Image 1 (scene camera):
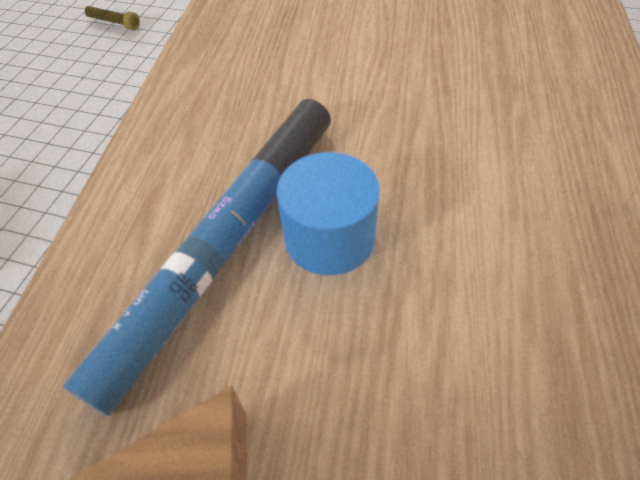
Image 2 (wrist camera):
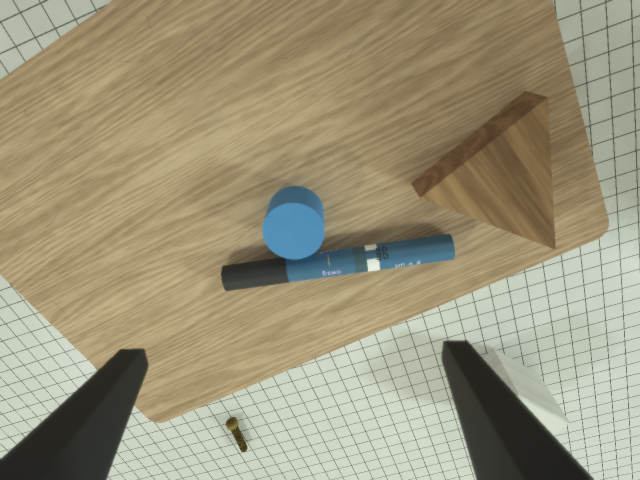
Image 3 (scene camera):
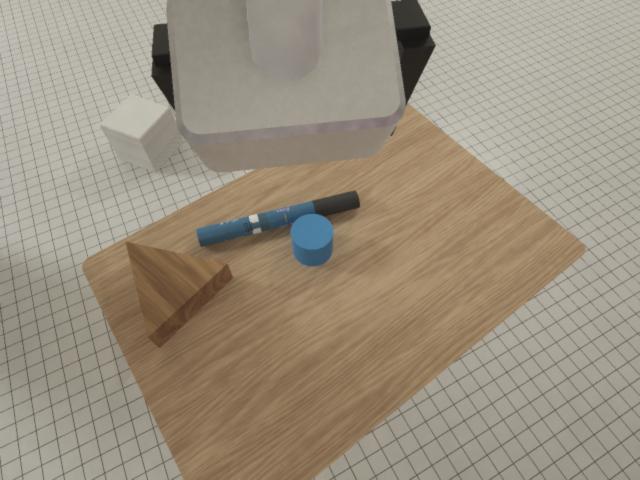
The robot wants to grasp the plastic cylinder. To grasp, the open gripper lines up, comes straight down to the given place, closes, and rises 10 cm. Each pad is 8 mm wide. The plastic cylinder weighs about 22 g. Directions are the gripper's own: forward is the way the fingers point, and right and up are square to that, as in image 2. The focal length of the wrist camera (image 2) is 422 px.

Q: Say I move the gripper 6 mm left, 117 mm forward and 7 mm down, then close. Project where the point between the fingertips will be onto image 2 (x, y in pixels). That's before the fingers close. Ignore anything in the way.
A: (294, 221)

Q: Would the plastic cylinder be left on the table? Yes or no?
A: No

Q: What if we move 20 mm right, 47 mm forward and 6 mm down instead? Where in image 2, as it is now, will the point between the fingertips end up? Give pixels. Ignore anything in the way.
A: (346, 286)

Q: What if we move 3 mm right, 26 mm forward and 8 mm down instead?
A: (306, 320)
